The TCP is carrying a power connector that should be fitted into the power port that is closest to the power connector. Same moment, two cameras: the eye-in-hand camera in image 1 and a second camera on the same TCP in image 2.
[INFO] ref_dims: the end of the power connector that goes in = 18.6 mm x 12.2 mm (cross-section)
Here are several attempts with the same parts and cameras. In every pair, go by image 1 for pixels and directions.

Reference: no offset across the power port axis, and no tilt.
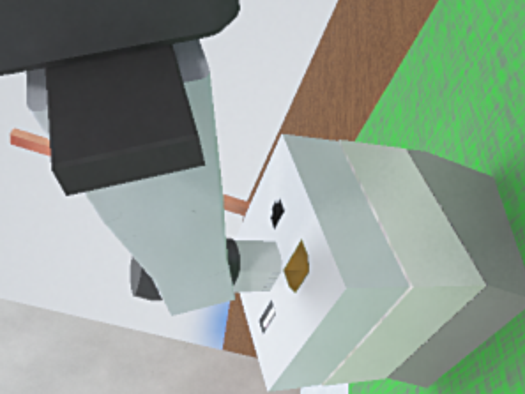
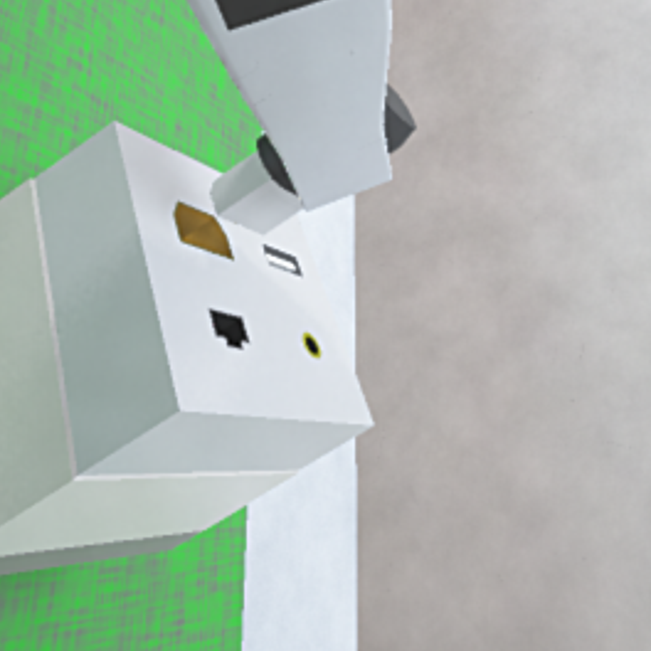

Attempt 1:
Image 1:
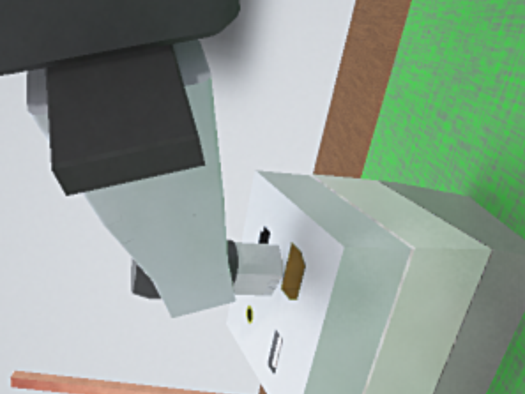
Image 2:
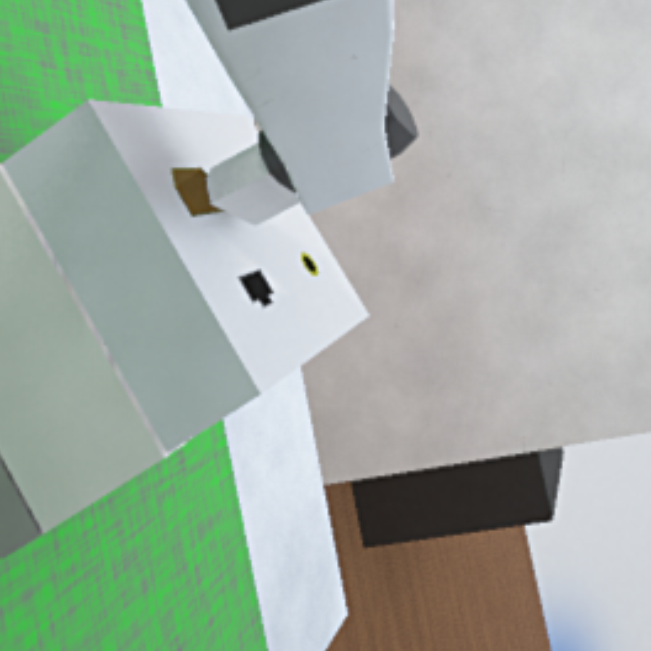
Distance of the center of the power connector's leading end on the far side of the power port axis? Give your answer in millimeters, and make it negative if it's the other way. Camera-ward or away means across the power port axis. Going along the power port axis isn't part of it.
5.6
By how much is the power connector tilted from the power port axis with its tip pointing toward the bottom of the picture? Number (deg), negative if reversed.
3
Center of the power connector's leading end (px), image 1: (274, 272)
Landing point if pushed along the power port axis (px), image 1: (286, 272)
